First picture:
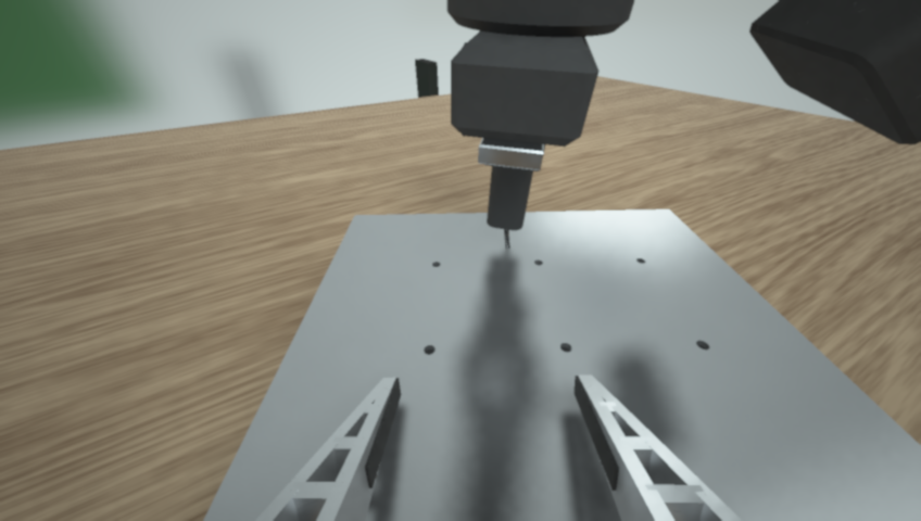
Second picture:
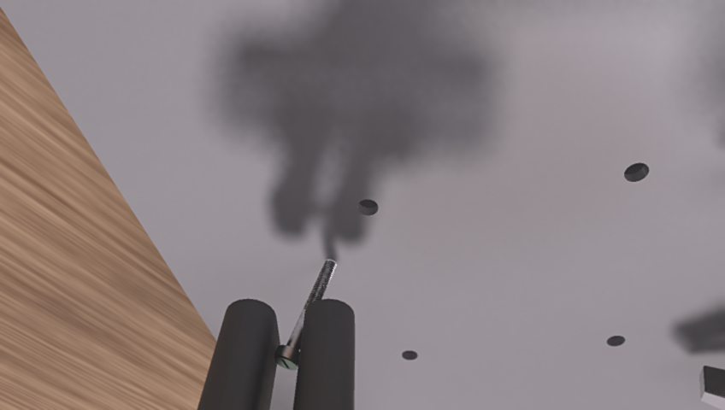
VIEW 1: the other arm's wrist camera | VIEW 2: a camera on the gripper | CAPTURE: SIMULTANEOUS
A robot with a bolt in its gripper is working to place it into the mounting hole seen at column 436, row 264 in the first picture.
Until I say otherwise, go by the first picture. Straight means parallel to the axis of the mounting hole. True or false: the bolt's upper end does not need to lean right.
false
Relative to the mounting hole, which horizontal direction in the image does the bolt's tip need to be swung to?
Left
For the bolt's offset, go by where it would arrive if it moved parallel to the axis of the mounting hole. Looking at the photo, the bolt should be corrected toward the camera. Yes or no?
Yes
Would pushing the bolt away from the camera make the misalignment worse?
Yes
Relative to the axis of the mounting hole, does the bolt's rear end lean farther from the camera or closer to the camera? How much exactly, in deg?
farther, 16°
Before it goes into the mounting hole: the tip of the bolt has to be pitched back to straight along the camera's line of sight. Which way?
Away from the lens
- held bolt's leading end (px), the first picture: (507, 248)
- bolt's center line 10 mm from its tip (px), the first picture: (506, 231)
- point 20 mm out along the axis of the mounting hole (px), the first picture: (433, 231)
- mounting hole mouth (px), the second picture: (409, 355)
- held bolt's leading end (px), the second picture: (331, 262)
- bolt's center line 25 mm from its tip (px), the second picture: (286, 361)
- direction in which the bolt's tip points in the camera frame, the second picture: [0.32, -0.72, 0.62]
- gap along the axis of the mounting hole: 0.6 mm
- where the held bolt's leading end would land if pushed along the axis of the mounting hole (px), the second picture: (331, 261)
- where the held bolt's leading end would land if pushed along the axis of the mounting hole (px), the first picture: (507, 249)
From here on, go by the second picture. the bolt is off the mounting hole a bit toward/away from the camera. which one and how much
toward, 33.7 mm
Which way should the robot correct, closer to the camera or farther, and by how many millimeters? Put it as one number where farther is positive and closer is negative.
+33.7 mm
